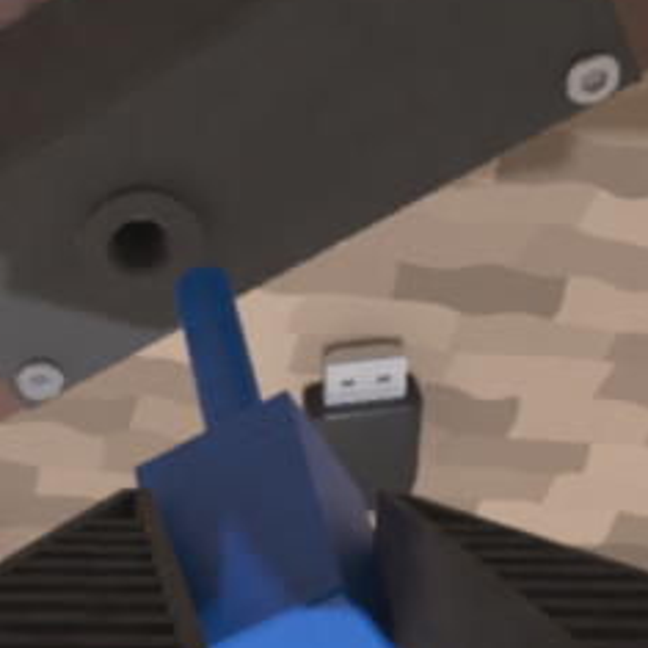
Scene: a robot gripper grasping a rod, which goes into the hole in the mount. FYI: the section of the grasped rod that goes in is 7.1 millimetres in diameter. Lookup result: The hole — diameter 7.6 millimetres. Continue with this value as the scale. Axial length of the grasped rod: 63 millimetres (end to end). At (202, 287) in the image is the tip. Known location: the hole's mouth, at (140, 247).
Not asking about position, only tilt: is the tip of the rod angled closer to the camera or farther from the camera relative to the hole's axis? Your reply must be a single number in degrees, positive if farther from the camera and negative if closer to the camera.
-1
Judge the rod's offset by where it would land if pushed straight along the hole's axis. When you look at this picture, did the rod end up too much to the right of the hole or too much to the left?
right
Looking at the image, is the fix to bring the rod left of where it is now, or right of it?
The fix is to bring it left.
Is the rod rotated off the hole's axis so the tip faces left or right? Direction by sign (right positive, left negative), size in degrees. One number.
-1
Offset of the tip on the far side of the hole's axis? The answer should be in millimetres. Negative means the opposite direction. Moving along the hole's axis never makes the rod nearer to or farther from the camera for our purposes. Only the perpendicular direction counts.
3
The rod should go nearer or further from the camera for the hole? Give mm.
Nearer, 3 mm.
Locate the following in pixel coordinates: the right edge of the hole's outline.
(170, 241)
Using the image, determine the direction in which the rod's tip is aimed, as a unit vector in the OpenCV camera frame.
[-0.08, -0.69, 0.72]
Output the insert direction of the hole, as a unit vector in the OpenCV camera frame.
[-0.06, -0.67, 0.74]
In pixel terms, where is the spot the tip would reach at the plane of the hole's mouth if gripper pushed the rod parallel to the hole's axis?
(195, 255)
